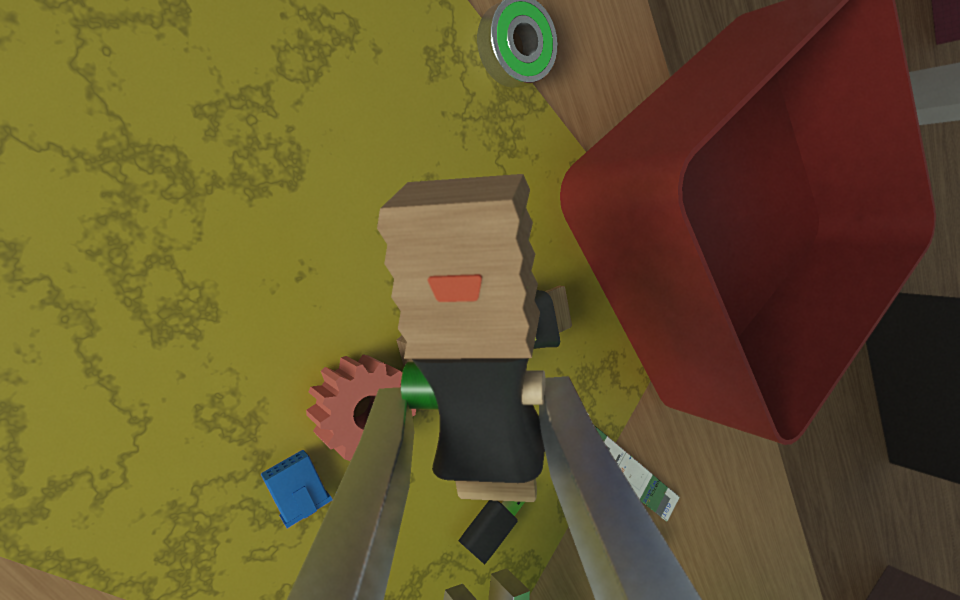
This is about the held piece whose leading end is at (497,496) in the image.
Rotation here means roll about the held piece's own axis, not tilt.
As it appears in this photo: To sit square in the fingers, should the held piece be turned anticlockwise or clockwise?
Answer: Anticlockwise
